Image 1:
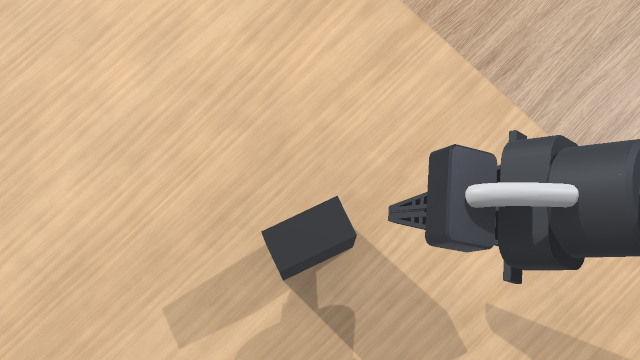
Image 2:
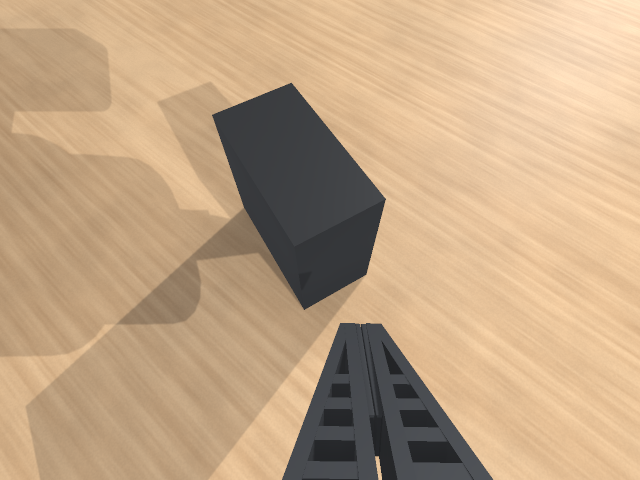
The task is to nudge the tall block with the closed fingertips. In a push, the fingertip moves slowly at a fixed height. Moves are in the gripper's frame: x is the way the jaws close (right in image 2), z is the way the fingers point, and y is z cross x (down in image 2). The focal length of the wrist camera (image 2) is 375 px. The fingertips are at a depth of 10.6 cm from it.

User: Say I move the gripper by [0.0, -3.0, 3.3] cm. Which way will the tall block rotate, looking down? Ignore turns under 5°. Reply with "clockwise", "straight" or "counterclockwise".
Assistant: counterclockwise

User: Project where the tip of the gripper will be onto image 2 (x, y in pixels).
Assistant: [355, 207]

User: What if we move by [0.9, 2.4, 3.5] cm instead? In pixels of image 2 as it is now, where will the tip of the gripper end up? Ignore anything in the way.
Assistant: [374, 339]

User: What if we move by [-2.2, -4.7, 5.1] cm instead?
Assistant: [293, 149]

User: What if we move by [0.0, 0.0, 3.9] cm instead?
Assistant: [351, 279]

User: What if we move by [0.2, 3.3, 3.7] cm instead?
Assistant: [354, 354]
